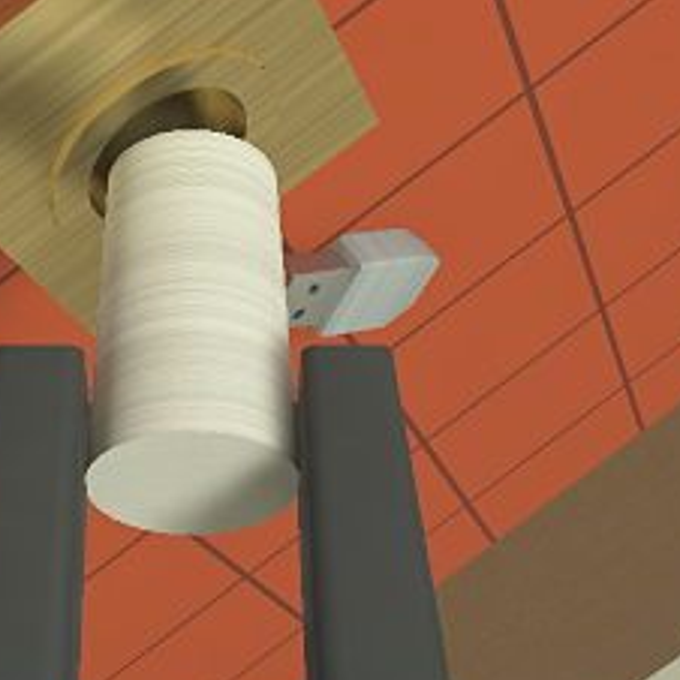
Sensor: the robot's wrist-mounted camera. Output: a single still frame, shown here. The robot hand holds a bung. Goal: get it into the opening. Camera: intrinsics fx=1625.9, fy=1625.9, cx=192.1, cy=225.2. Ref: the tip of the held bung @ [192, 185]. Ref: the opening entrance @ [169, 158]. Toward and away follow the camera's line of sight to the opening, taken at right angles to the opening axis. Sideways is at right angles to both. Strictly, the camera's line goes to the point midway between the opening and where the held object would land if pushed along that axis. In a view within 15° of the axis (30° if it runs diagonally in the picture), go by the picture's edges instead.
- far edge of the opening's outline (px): [199, 198]
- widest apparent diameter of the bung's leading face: 167 px
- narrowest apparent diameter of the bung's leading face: 105 px
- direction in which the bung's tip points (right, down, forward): [0.00, -0.79, 0.61]
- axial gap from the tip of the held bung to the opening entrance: 4 mm
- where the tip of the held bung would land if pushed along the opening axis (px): [170, 156]
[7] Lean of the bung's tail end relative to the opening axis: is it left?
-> yes
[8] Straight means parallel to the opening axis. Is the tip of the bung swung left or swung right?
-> It's swung right.
